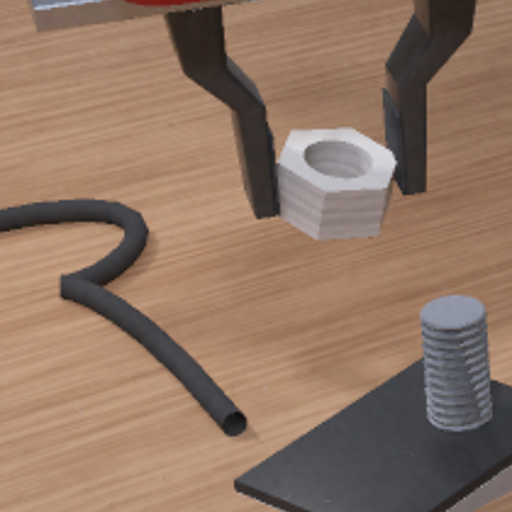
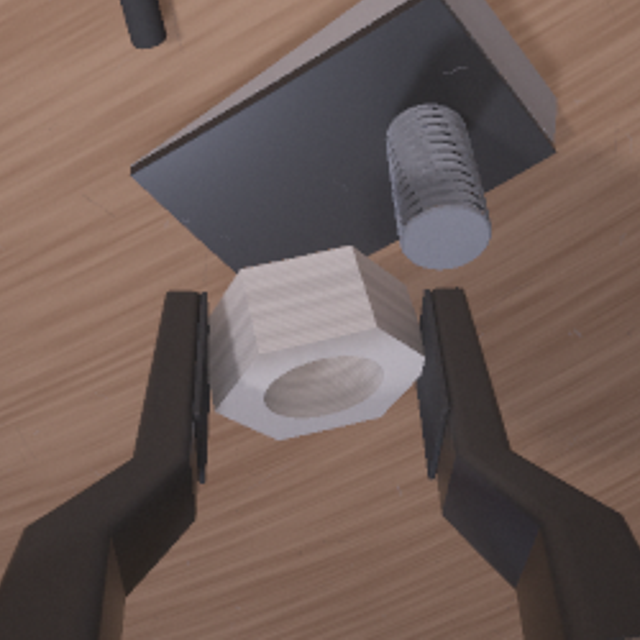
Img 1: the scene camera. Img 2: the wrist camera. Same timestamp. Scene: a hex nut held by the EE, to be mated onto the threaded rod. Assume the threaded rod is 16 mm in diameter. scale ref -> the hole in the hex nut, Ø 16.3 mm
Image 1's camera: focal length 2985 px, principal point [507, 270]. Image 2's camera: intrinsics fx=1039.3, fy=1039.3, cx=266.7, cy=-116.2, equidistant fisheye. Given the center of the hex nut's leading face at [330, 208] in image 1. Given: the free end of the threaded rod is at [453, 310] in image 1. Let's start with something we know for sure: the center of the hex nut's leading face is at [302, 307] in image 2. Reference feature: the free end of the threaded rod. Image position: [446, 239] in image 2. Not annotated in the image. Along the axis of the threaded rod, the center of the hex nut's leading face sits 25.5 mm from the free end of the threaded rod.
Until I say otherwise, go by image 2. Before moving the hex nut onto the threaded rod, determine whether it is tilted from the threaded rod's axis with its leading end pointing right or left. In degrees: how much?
10 degrees left
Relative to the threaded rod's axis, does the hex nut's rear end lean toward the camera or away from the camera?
away
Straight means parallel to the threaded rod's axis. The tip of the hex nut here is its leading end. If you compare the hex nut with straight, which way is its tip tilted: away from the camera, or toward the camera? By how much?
Toward the camera, 10 degrees
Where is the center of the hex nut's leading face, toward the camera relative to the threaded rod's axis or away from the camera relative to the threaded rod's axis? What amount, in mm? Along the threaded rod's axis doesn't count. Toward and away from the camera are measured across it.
15.5 mm toward
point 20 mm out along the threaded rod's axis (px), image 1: [448, 234]
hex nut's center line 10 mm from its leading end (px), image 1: [336, 172]
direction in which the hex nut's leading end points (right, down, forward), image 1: [-0.17, 0.82, 0.54]
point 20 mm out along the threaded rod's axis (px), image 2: [464, 328]
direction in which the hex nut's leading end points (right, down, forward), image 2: [-0.19, -0.53, 0.82]
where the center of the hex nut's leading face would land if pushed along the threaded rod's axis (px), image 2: [298, 190]
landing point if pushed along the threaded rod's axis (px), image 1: [338, 304]
